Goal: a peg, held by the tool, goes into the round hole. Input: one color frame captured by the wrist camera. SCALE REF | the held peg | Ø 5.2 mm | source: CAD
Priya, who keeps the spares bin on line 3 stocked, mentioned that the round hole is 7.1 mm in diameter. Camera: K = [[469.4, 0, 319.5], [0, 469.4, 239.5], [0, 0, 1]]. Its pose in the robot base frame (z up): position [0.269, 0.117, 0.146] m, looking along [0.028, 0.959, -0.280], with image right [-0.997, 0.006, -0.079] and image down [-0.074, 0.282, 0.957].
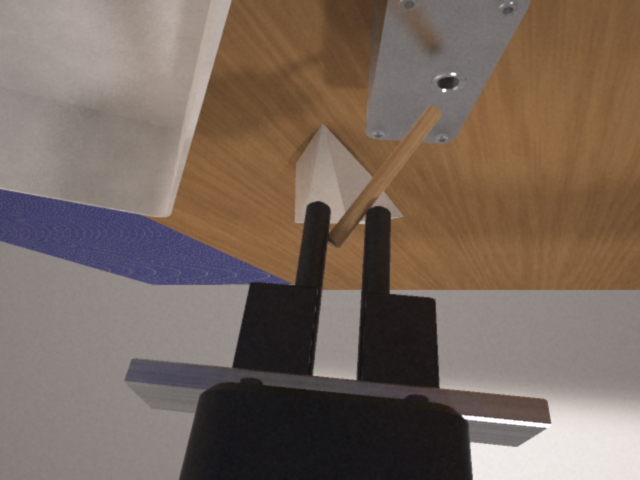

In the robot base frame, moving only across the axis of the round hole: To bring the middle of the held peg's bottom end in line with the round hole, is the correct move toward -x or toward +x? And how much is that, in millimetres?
4 mm -x
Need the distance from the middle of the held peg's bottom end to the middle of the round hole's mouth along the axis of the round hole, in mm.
10
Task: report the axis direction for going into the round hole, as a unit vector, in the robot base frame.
[0.00, 0.00, -1.00]
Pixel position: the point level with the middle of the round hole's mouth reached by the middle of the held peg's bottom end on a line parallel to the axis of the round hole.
[436, 83]
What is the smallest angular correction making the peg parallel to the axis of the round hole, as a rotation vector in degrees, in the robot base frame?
[1, -32, 0]
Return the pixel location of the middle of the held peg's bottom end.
[436, 109]
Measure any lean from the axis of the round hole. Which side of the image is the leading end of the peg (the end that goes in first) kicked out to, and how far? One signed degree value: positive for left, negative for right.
-31.6°
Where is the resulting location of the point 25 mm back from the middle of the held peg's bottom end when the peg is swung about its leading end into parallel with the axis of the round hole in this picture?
[435, 180]
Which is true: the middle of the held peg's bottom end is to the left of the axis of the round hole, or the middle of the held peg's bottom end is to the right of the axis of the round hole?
Left
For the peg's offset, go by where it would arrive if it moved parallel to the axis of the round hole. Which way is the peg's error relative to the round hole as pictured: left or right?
Left
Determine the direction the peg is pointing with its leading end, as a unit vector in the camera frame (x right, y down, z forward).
[0.60, -0.77, 0.21]
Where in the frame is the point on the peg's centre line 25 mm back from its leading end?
[392, 166]
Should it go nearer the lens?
No
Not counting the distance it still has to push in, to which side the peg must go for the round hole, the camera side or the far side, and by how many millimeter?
To the far side, 1 mm.
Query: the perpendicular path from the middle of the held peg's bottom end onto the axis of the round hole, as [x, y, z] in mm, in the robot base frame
[-3.9, 0.2, 0.0]
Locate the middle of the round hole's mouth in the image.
[448, 84]
